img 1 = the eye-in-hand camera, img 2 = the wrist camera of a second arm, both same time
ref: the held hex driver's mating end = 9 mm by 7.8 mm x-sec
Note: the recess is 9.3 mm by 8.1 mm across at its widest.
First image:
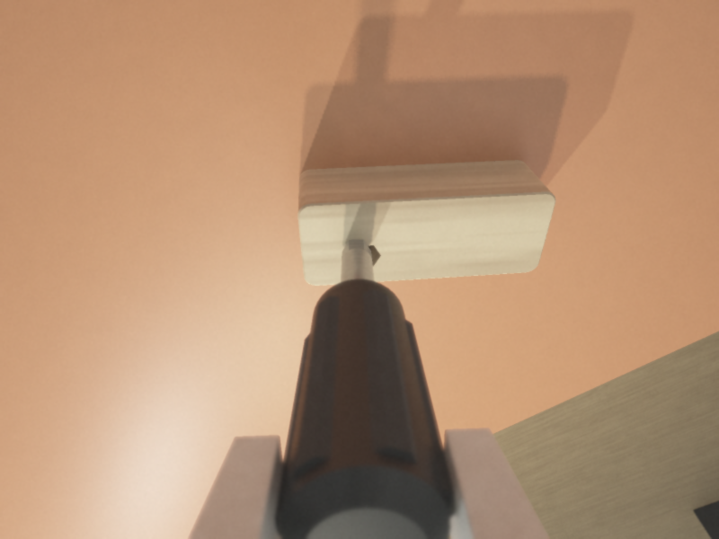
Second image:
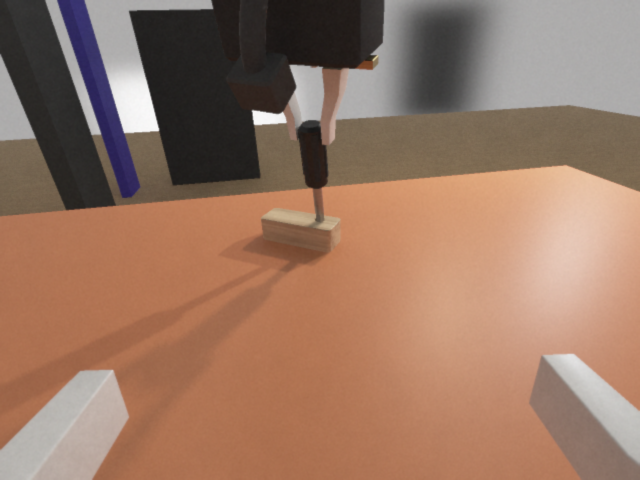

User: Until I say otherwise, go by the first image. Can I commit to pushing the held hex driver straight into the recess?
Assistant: Not yet. Tilt the held hex driver's rear end 2 deg right and 14 deg to the far side, pivoting on its tip. Shift the held hex driver 2.8 mm right and 3.5 mm to the far side. Then push it straight in.
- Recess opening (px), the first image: (366, 256)
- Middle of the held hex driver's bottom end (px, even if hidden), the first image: (356, 250)
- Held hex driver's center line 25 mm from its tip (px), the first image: (357, 284)
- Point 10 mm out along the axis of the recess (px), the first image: (369, 275)
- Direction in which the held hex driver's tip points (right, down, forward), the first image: [-0.02, -0.38, 0.92]
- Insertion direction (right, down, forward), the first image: [-0.09, -0.59, 0.80]
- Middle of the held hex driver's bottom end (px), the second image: (320, 220)
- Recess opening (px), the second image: (318, 219)
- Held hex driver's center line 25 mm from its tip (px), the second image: (318, 199)
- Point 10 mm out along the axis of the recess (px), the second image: (318, 210)
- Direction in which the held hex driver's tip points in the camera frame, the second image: [0.07, 0.73, 0.68]
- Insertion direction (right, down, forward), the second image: [0.03, 0.88, 0.48]
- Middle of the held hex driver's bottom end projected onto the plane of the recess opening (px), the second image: (320, 221)
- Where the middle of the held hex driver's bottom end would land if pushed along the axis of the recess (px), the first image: (356, 248)
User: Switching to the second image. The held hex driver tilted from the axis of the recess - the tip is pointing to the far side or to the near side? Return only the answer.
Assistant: Far side
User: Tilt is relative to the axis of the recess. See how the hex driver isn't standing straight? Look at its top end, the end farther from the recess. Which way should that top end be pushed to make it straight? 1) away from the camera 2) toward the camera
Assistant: 1
